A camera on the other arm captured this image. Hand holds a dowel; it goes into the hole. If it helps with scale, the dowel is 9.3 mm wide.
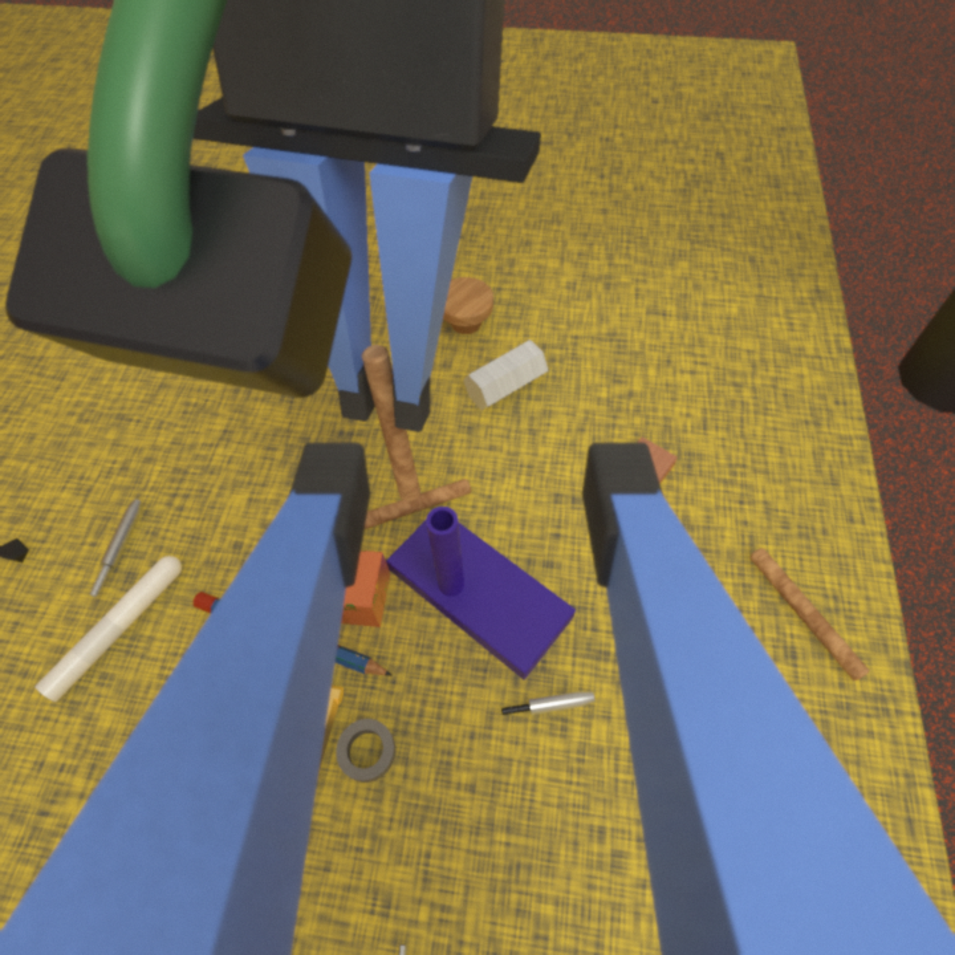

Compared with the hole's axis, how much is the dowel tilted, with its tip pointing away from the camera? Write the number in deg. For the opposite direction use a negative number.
-10
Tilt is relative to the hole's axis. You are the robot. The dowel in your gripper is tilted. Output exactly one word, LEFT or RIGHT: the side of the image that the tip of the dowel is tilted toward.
RIGHT
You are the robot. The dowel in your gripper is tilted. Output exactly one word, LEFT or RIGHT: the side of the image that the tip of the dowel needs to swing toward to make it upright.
LEFT
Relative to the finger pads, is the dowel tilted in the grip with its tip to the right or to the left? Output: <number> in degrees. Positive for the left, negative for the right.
-6
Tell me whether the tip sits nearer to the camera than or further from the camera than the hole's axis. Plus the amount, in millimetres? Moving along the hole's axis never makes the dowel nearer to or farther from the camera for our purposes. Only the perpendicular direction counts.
11 mm further
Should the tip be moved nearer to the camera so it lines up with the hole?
Yes
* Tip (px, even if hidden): [410, 494]
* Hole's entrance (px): [442, 520]
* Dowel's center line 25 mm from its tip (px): [400, 454]
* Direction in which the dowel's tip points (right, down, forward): [0.08, 0.65, 0.75]
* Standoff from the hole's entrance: 8 mm
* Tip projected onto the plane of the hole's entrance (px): [412, 502]
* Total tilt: 10°
